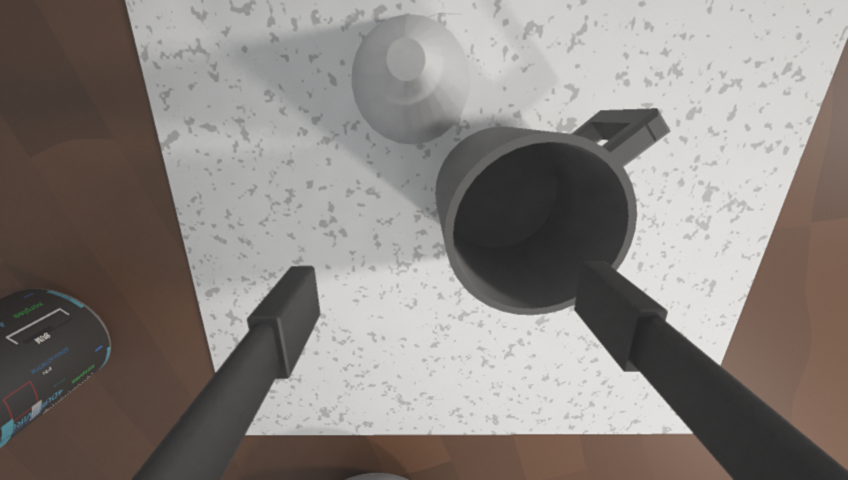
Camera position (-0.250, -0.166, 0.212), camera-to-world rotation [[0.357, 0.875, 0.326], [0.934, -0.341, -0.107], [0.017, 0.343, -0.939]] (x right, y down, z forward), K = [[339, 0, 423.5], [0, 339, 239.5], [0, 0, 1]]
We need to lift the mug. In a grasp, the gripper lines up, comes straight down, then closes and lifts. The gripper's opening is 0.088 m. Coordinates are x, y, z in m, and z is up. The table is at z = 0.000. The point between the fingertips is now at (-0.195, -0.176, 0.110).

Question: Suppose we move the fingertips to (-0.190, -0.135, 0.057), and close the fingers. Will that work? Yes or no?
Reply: Yes
